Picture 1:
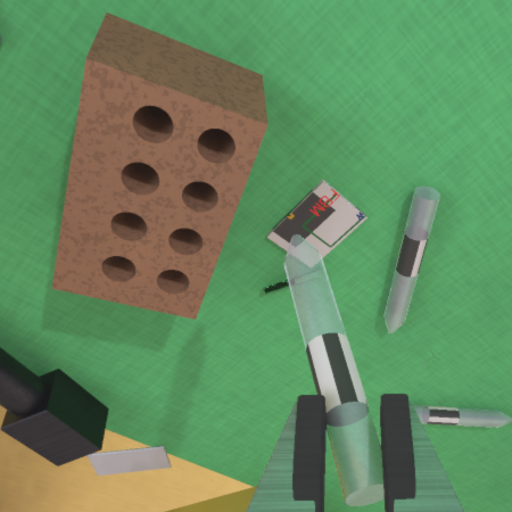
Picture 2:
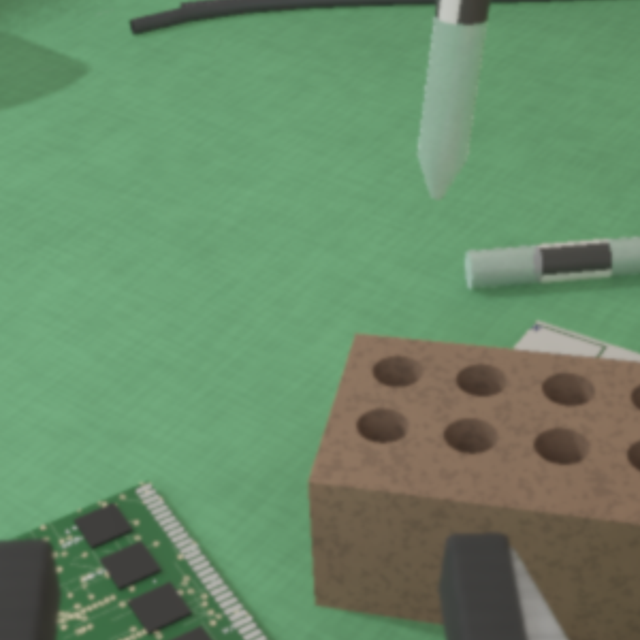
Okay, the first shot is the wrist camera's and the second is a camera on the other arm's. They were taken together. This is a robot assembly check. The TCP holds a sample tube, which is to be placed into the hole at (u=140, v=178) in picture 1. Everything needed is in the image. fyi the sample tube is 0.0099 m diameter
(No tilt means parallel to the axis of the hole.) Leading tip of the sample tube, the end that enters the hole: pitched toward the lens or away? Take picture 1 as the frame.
Toward the lens
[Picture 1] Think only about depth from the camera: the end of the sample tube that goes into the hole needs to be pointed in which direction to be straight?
Away from the camera
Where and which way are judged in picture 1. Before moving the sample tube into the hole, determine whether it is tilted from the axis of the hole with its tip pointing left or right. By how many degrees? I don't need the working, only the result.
left, 7°
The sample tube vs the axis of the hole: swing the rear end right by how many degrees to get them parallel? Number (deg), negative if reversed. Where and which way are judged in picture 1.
-7
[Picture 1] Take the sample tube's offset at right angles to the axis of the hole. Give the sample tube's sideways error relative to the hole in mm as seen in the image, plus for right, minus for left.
+42 mm
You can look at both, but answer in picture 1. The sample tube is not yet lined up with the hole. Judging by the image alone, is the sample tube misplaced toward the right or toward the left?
Toward the right
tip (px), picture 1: (296, 238)
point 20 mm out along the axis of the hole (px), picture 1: (132, 218)
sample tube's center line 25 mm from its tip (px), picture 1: (316, 308)
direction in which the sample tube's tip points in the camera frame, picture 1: [-0.25, -0.78, 0.57]
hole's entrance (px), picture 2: (470, 435)
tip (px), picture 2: (436, 197)
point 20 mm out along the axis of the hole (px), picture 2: (475, 354)
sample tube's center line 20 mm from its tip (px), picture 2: (449, 102)
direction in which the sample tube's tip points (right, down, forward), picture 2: [-0.04, 0.83, 0.55]
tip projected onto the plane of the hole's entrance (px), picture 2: (433, 307)
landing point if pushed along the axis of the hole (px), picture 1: (288, 183)
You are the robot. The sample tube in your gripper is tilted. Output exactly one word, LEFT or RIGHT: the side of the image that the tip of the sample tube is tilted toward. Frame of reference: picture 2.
LEFT
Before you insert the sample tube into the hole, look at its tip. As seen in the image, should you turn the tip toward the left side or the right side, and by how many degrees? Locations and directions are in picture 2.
The right side, 6 degrees
